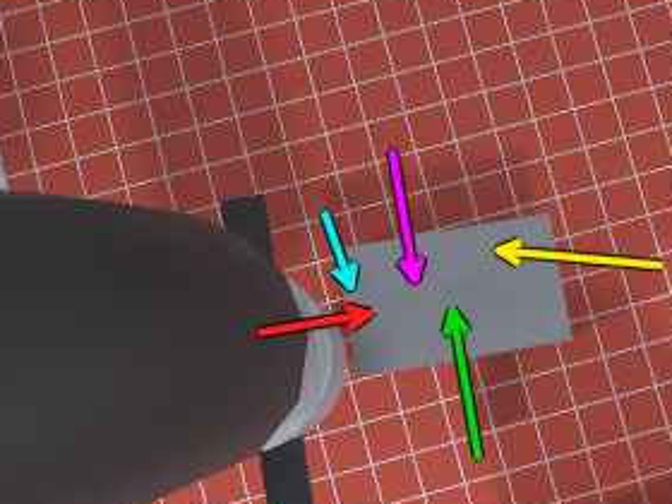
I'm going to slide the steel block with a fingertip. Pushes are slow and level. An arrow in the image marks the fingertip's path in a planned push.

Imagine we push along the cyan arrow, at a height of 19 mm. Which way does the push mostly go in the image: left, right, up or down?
down

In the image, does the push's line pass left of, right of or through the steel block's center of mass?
Left of it

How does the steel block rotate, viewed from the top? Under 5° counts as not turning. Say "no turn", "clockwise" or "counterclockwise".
counterclockwise
